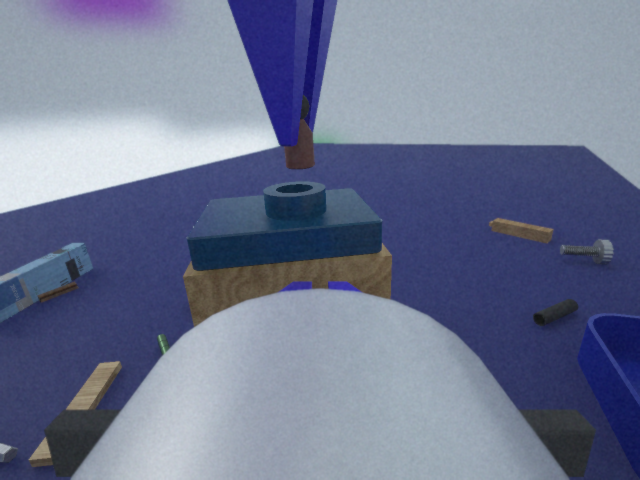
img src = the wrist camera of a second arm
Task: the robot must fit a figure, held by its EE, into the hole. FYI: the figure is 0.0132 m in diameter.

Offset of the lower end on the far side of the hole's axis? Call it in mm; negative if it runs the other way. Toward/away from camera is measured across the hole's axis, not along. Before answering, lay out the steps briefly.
Lower end at (300, 166), hole at (294, 188)
Gap along the axis ≈ 9.3 mm
Pushed straight in, it lands at (302, 186)
Its miss has a component of 1.5 px farther from the camera
Scale that way ≈ 0.5 px/mm
Offset = 1.5 / 0.5 = 3.0 mm
Answer: 3.0
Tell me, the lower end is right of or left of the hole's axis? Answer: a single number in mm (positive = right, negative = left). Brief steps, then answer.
Lower end at (300, 166), hole at (294, 188)
Gap along the axis ≈ 9.3 mm
Pushed straight in, it lands at (302, 186)
Its miss has a component of 7.7 px right
Scale that way ≈ 2.16 px/mm
Offset = 7.7 / 2.16 = 3.6 mm
Answer: 3.6
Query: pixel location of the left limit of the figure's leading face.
(287, 167)
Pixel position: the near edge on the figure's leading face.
(301, 169)
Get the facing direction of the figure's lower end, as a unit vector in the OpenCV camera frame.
[0.06, 0.91, 0.41]
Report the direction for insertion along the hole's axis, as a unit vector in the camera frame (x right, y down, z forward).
[0.05, 0.93, 0.38]
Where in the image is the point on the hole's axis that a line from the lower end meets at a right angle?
(292, 168)
